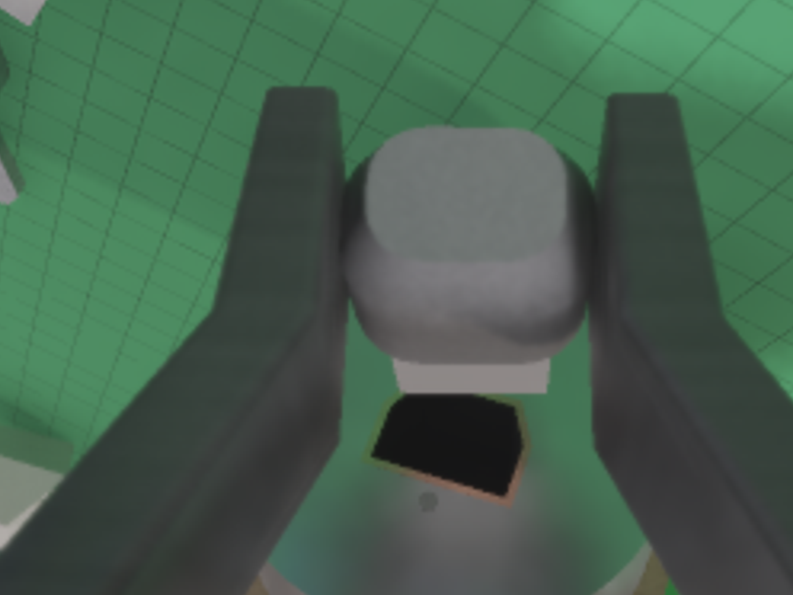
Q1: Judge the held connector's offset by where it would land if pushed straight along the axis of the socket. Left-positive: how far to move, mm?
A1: 2.0 mm

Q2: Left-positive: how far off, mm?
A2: -2.0 mm

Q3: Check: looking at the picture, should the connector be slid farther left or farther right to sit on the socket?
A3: Farther left

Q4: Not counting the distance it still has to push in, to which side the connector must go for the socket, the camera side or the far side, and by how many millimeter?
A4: To the camera side, 4.7 mm.

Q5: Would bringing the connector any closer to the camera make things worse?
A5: No

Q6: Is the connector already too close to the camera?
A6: No

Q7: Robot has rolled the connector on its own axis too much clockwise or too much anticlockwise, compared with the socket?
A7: anticlockwise

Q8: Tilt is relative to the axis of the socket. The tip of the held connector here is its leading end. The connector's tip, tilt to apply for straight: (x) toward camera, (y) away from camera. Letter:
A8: x

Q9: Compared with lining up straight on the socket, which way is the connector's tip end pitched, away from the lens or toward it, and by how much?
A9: Away from the lens, 11°

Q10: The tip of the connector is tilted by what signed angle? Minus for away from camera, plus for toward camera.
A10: -11°
